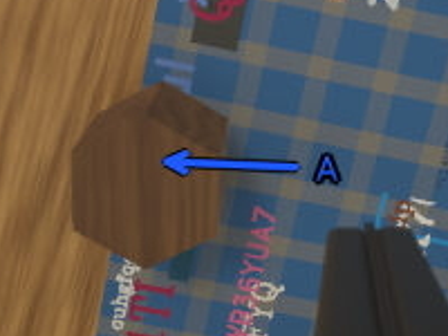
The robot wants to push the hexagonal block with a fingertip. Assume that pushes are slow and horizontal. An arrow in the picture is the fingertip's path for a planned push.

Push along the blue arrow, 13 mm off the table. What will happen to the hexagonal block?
It slides along with almost no turn.

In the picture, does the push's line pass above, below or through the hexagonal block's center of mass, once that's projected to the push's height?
Through it

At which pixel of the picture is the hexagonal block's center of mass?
(154, 171)

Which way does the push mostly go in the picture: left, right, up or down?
left

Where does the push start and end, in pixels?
From (295, 167) to (167, 161)
